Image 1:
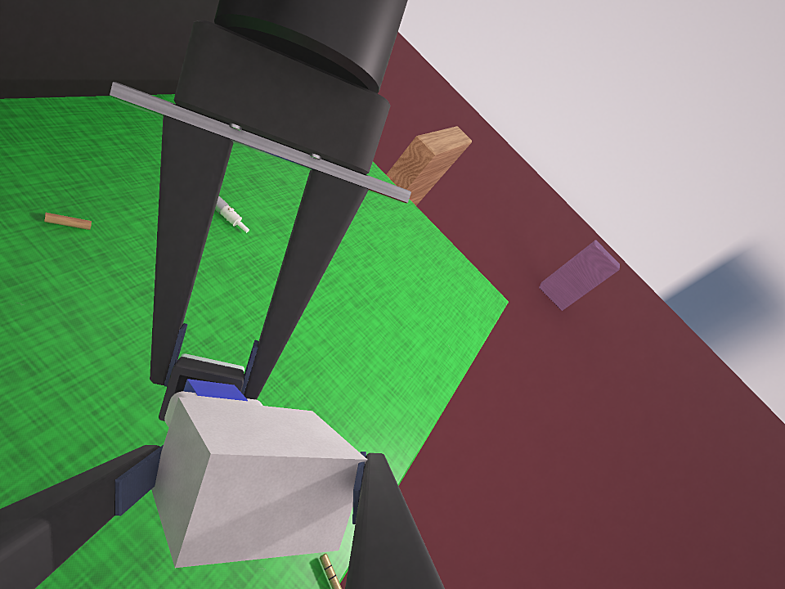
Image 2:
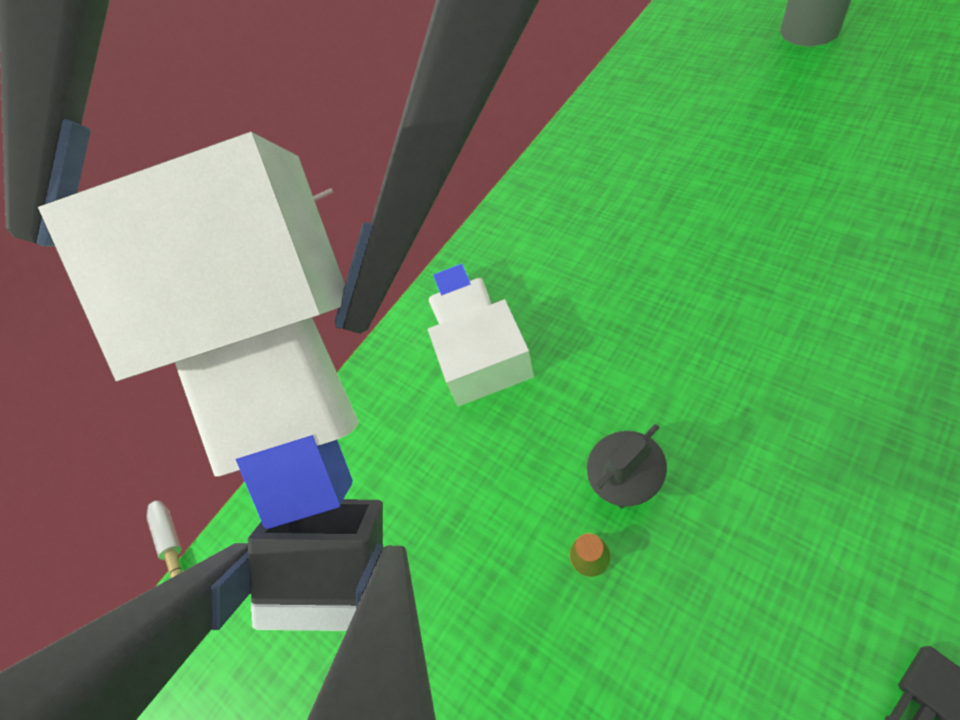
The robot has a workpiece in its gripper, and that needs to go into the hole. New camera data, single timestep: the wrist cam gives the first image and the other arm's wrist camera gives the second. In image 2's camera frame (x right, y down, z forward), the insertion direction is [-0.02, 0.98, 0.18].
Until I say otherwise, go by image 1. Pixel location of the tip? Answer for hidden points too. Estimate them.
x=205, y=397
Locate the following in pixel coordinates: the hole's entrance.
x=201, y=399
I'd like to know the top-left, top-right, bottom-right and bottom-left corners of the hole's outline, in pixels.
x=179, y=374, x=234, y=385, x=223, y=423, x=168, y=413
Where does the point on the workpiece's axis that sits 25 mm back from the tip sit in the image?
x=221, y=420
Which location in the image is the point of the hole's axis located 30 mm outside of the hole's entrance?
x=194, y=423
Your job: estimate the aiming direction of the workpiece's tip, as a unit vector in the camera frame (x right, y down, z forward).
[-0.57, -0.18, 0.80]
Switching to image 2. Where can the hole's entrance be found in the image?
x=320, y=517
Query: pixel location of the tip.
x=311, y=505
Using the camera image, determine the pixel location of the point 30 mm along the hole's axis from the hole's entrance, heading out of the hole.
x=316, y=412
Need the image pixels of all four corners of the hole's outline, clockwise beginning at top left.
x=287, y=502, x=369, y=504, x=356, y=534, x=264, y=532
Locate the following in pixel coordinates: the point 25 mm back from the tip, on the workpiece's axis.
x=277, y=420
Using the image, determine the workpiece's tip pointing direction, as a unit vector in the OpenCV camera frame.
[0.31, 0.94, 0.17]
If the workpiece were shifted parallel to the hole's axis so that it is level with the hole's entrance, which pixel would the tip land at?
x=312, y=522
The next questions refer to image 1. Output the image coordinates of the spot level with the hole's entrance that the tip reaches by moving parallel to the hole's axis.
x=206, y=394
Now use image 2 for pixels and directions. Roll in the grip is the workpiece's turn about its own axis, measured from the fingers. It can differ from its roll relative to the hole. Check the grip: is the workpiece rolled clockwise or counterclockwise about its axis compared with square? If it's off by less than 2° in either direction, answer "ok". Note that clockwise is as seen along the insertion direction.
Clockwise
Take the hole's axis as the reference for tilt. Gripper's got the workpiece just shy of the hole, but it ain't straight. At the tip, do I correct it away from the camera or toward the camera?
Away
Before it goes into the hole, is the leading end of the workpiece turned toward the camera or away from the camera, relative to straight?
toward
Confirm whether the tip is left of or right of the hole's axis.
Left
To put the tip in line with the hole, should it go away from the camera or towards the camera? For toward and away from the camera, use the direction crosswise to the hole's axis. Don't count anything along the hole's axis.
Away
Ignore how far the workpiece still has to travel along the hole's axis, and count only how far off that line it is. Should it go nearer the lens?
No
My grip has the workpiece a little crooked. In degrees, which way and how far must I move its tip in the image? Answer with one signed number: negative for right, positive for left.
18°
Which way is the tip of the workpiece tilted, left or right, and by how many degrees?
Right, 18 degrees
